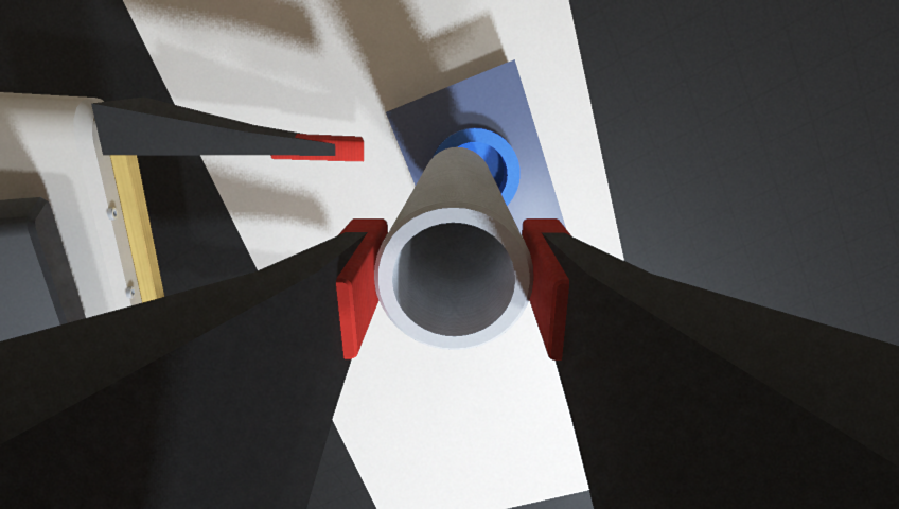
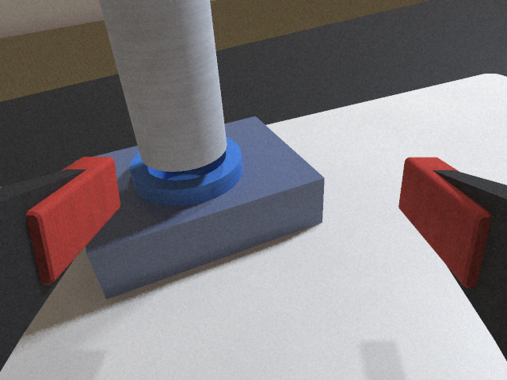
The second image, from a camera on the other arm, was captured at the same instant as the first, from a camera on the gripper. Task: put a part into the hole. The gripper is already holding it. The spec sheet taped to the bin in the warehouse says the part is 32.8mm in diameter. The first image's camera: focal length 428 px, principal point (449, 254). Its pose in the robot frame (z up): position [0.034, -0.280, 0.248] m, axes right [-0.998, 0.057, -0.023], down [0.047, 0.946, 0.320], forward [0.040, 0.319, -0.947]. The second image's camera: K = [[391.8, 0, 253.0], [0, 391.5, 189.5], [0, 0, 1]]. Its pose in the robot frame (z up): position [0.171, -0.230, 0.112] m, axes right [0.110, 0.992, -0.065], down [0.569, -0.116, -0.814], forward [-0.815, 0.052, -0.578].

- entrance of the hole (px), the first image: (474, 175)
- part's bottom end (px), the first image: (457, 181)
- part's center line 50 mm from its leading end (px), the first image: (456, 203)
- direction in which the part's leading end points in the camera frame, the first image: [0.02, -0.32, 0.95]
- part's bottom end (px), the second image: (184, 148)
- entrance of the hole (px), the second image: (186, 157)
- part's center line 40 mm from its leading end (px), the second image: (163, 40)
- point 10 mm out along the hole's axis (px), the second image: (181, 136)
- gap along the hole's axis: 9.1 mm
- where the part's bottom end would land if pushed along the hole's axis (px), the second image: (188, 168)
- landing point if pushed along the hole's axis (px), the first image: (457, 178)
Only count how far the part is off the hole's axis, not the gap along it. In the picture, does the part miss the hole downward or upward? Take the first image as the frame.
It misses downward in the picture.
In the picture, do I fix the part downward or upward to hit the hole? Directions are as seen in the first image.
Fix it upward in the picture.
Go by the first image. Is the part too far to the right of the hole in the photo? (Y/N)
N
